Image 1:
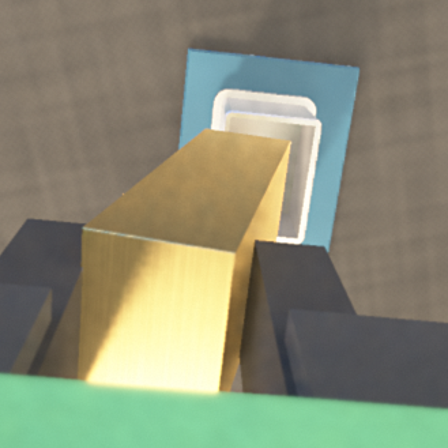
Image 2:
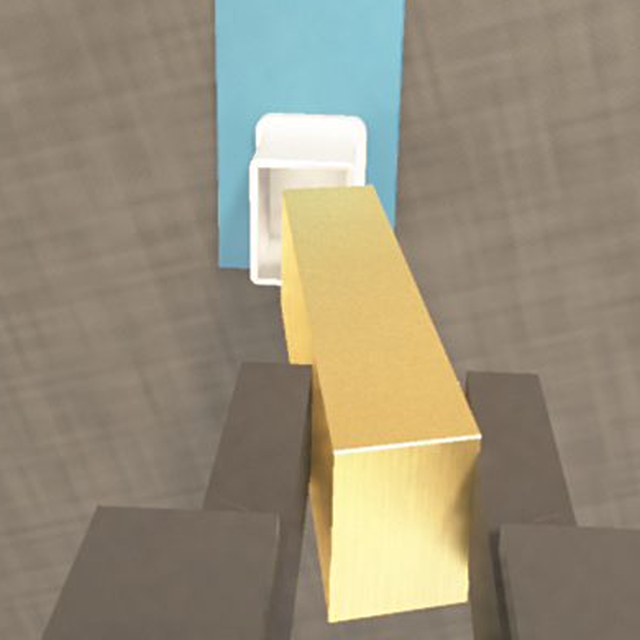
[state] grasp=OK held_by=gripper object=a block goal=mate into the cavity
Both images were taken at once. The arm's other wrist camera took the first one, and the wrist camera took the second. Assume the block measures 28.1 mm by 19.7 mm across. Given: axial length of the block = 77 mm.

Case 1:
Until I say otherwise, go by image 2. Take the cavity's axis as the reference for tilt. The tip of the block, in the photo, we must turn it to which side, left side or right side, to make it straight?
right
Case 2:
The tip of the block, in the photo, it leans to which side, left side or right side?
left
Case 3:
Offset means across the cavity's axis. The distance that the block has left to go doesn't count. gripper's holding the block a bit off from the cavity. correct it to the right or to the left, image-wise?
to the left
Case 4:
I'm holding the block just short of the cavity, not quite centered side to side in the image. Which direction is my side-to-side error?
Rightward.
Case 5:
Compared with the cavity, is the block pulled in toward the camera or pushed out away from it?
Pulled in
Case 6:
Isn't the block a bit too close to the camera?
Yes
